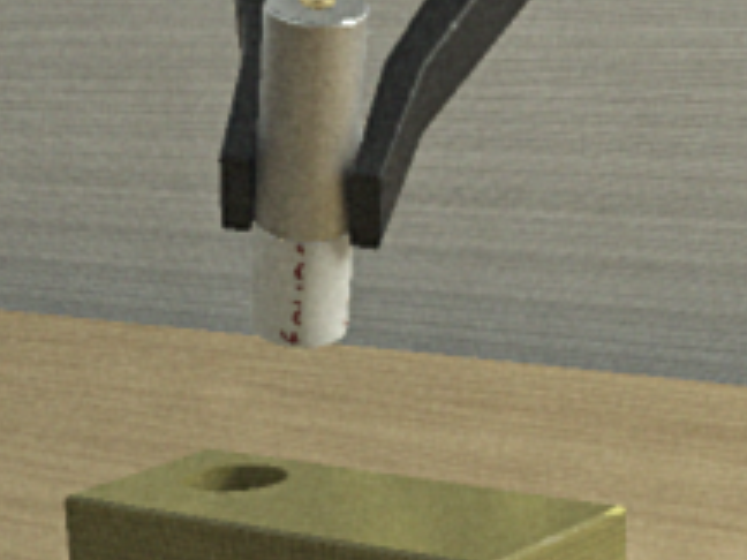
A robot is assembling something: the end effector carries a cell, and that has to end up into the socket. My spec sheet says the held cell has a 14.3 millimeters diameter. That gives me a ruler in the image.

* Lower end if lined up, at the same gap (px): [224, 318]
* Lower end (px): [297, 325]
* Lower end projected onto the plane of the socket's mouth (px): [307, 488]
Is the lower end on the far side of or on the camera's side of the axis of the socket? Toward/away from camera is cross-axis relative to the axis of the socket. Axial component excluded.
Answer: Camera's side
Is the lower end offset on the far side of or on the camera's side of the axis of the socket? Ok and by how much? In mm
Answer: Camera's side, 9 mm
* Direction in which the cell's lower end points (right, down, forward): [-0.06, 0.85, 0.53]
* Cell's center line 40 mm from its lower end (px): [312, 72]
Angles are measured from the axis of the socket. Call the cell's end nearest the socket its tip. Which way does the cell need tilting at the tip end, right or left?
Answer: Right
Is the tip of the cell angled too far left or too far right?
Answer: Too far left
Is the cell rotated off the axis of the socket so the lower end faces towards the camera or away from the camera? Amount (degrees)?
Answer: Away, 18.9°
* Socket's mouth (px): [235, 477]
